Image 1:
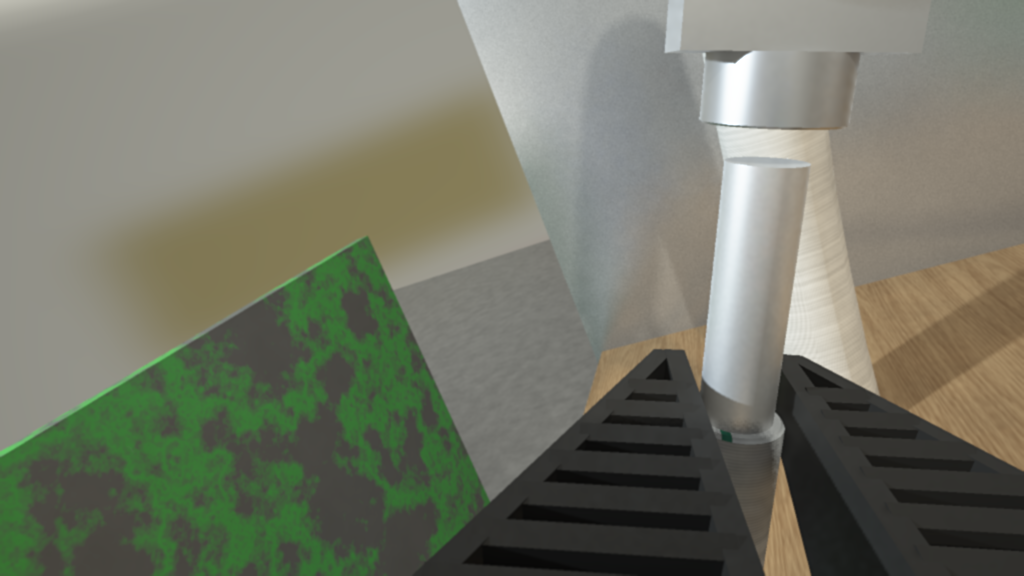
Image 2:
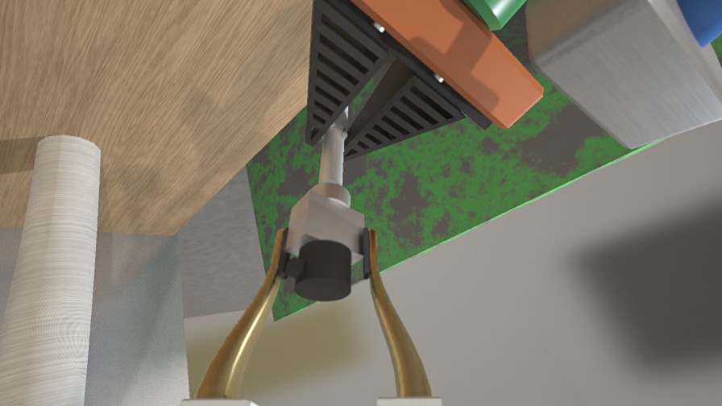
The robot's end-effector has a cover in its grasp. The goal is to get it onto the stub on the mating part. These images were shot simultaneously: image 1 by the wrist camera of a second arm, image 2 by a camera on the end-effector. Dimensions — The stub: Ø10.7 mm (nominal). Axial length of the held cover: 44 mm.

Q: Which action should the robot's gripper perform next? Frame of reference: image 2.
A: It's lined up and straight, so slide it straight on.
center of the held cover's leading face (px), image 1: (771, 123)
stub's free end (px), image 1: (766, 161)
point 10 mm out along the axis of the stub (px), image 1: (776, 82)
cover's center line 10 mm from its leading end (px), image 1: (781, 41)
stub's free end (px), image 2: (330, 187)
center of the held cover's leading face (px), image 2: (329, 196)
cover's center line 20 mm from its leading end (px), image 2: (326, 233)
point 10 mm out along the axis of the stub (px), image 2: (328, 205)
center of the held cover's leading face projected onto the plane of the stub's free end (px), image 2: (330, 187)
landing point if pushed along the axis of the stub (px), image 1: (766, 161)
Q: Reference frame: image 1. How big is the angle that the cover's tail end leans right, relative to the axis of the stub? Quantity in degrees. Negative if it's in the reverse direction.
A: 0
